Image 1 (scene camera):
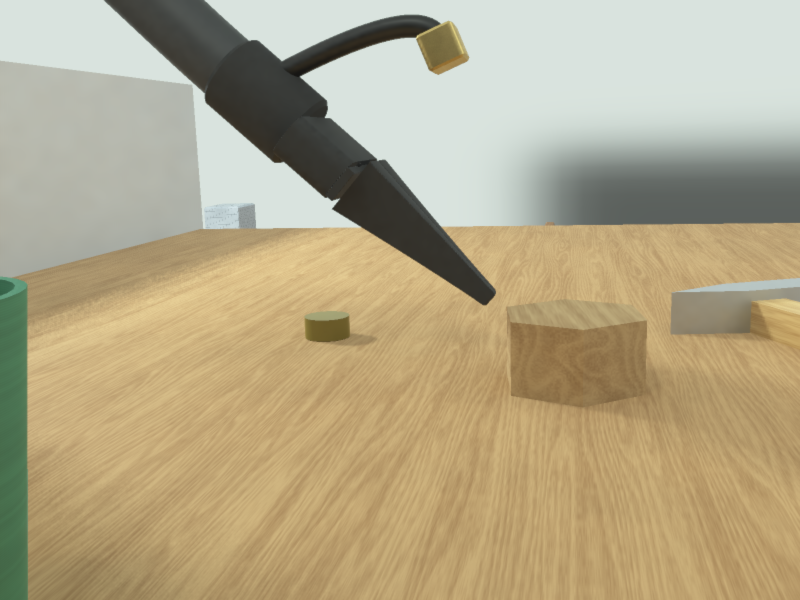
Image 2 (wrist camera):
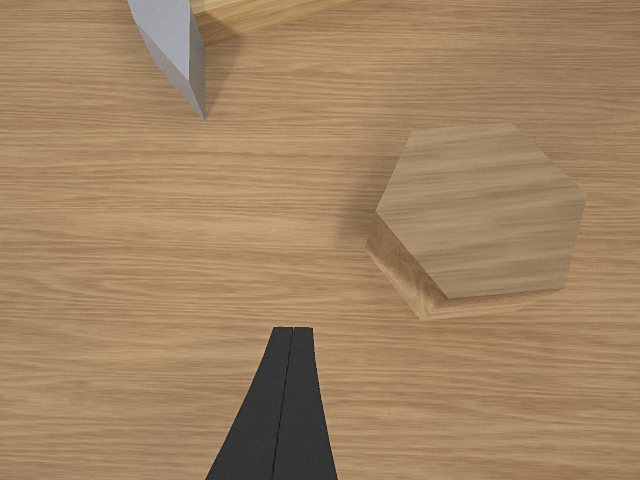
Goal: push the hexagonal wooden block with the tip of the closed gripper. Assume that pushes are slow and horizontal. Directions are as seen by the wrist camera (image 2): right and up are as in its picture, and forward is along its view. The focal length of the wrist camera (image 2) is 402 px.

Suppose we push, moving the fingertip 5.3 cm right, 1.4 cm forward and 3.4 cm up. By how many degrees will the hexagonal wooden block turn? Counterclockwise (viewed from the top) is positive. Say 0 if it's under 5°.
0
